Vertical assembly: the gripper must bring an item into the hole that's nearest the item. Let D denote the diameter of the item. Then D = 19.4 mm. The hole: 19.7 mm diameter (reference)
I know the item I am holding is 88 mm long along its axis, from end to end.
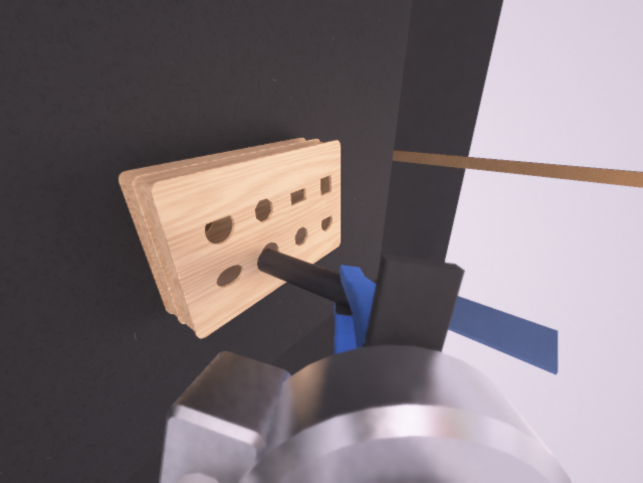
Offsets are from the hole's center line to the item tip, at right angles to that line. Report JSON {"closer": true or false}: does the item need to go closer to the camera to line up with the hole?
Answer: {"closer": false}

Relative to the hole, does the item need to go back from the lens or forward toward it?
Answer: Back from the lens, 2.4 mm.

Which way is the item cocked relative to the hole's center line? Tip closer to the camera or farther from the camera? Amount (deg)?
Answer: closer, 4°

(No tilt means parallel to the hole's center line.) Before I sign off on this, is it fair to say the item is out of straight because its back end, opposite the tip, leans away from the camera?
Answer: Yes

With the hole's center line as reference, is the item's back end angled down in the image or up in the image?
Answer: up

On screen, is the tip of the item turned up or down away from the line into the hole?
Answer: down
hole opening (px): [270, 253]
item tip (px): [266, 260]
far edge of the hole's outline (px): [277, 257]
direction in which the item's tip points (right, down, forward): [-0.83, -0.25, 0.50]
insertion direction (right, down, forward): [-0.79, -0.26, 0.56]
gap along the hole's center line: 0.9 mm
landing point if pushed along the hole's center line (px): [265, 259]
